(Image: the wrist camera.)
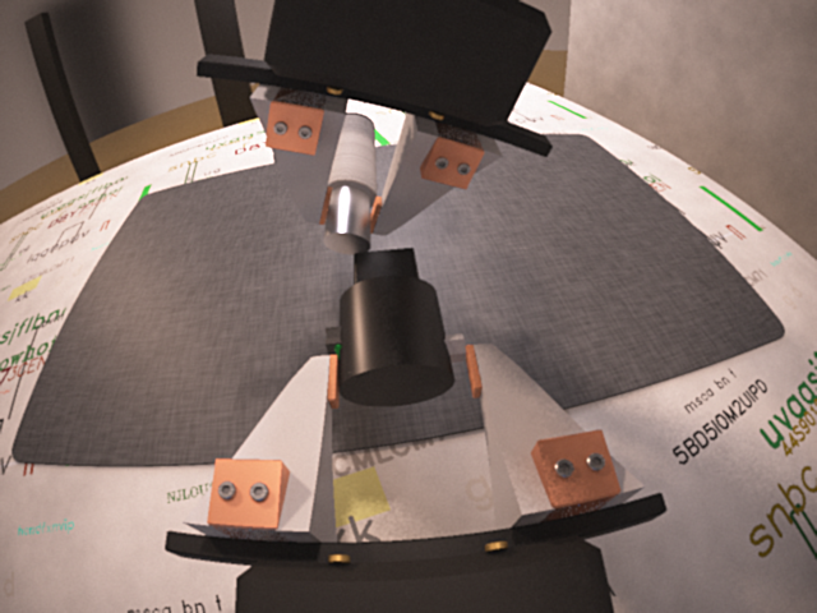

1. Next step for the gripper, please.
Turn the held part 19° clockwise, as seen from its tail end. Shift the held part 14.5 mm left and 8.6 mm closer to the camera. Then slide it straight on.
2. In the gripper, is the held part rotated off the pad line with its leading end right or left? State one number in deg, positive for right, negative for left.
-2
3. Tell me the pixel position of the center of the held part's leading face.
(384, 264)
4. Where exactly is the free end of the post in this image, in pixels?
(347, 243)
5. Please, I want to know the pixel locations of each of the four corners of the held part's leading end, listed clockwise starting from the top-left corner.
(353, 252), (414, 246), (414, 275), (357, 281)
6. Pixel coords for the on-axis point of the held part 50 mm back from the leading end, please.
(395, 370)
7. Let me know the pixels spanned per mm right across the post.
2.6
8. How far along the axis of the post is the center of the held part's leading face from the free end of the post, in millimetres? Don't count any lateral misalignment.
2.2 mm
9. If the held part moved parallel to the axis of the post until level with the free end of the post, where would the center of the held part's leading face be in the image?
(384, 260)
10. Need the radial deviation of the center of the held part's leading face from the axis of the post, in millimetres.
16.9 mm
